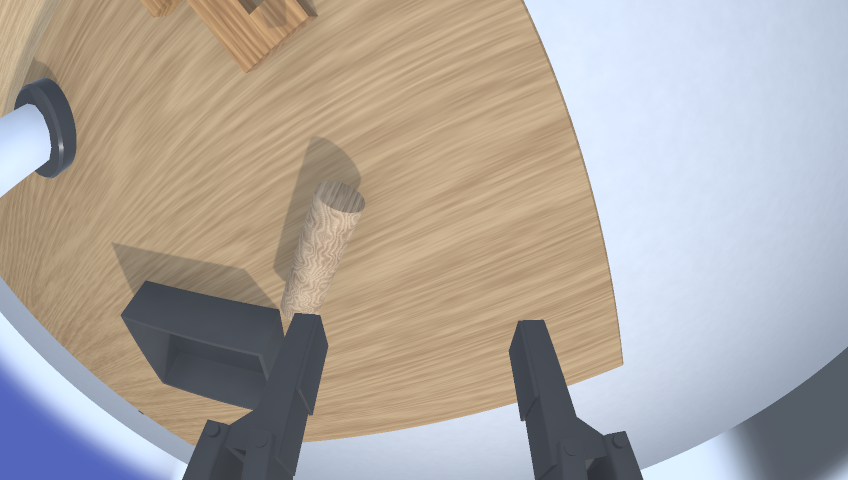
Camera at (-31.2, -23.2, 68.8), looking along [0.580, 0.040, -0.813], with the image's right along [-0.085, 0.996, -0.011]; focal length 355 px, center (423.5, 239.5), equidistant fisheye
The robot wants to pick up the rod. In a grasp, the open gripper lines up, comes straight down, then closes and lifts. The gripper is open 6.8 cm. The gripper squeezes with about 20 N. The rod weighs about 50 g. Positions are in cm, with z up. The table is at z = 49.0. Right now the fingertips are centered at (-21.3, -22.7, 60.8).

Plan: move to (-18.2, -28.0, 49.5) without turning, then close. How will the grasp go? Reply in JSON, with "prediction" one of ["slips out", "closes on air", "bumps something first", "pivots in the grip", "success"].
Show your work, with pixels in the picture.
Open fingertips: (291, 222) and (389, 224)
Their height above the table: 0.5 cm
Way in: clear.
The fingers overlap it by 2.6 cm from their tips.
Width at the pads: 4.2 cm
Once gripped, the pads press on it about 5° from head-on.
Weight: about 50 g
Center of mass: (316, 259), 2.5 cm horizontally from the middle of where it's gripped
The pads can hold that.
Answer: {"prediction": "success"}
